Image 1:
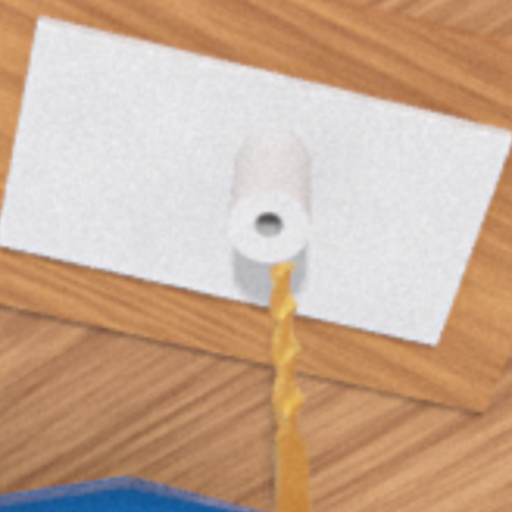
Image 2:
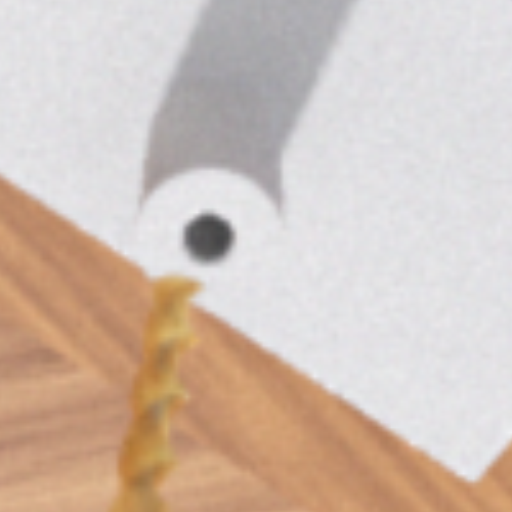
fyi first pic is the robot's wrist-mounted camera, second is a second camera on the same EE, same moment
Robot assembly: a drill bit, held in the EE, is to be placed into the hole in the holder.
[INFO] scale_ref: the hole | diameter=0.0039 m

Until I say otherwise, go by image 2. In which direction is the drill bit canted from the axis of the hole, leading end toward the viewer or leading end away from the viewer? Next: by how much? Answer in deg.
3.0° away
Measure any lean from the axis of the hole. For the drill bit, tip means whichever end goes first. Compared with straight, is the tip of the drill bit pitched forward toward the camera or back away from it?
The tip is pitched back away from the camera.
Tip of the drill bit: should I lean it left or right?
Left.
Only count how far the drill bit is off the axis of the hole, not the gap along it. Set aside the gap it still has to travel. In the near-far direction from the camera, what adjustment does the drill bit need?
Move it farther from the camera.
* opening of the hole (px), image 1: (268, 227)
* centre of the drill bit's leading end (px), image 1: (282, 267)
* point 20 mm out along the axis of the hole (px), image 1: (263, 307)
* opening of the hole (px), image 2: (209, 238)
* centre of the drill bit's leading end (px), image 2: (178, 285)
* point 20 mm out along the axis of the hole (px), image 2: (201, 362)
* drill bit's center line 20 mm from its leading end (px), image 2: (158, 408)
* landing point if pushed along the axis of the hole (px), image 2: (184, 226)
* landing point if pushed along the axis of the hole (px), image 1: (284, 228)
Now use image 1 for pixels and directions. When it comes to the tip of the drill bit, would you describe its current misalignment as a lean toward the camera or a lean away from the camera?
Toward
